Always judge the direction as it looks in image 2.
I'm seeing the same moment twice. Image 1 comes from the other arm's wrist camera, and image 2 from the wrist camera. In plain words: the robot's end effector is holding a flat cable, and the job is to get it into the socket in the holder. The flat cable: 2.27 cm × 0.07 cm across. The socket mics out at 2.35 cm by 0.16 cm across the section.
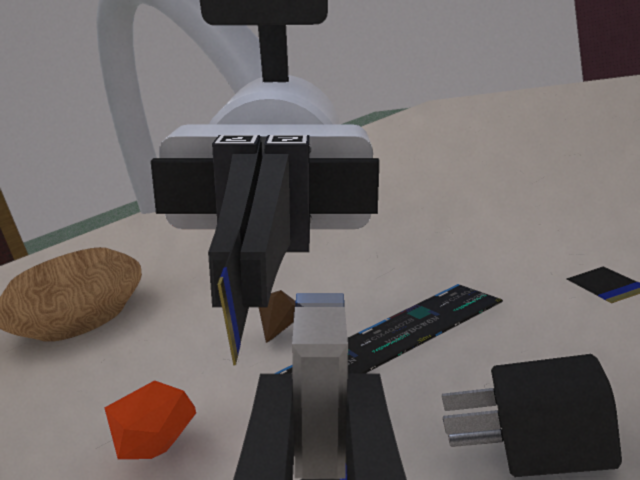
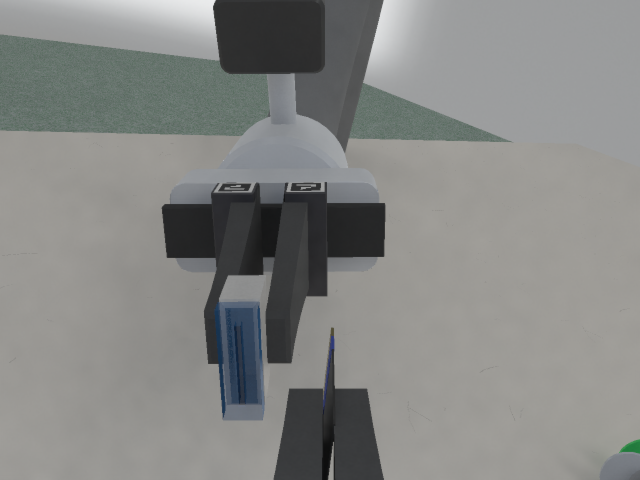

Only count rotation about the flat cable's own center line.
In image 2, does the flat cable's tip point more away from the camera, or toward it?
Away
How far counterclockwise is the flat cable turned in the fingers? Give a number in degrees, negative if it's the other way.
-6
